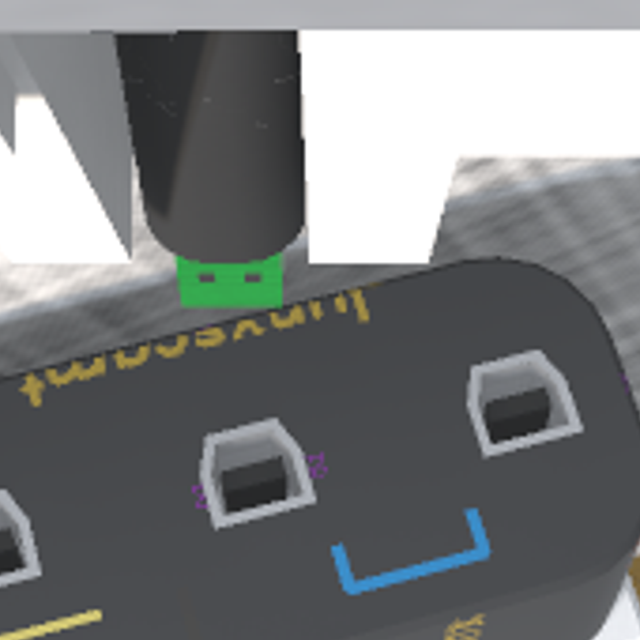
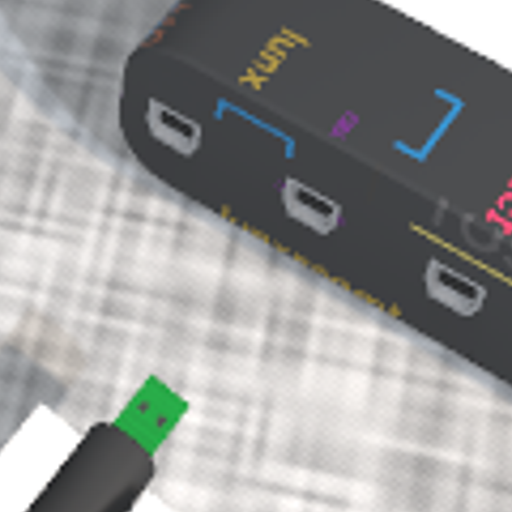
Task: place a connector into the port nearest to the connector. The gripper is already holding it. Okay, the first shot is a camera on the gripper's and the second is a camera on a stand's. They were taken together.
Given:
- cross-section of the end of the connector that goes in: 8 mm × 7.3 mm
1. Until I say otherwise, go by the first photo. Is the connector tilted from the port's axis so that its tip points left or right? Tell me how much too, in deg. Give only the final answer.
0°
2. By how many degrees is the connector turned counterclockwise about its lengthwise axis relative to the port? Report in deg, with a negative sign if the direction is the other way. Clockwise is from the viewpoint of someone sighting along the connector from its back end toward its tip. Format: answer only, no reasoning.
-16
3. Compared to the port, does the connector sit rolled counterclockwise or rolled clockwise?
clockwise
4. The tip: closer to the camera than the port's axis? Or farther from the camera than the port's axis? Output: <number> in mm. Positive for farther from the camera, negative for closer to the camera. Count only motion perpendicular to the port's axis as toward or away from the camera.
0.6
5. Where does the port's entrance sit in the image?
[253, 471]
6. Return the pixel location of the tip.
[233, 266]
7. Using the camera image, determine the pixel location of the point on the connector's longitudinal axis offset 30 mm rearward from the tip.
[215, 73]
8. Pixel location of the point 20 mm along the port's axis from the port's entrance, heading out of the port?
[246, 394]
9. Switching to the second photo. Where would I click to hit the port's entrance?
[310, 207]
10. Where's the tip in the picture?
[164, 397]
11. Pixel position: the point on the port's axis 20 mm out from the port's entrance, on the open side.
[248, 287]
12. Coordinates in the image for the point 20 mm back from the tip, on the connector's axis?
[95, 486]
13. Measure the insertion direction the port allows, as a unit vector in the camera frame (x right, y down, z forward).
[0.57, -0.61, 0.54]
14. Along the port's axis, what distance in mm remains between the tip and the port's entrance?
45.6 mm
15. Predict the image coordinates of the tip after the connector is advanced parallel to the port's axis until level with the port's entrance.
[309, 209]
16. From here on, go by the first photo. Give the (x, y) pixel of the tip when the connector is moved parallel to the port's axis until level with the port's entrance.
[251, 465]
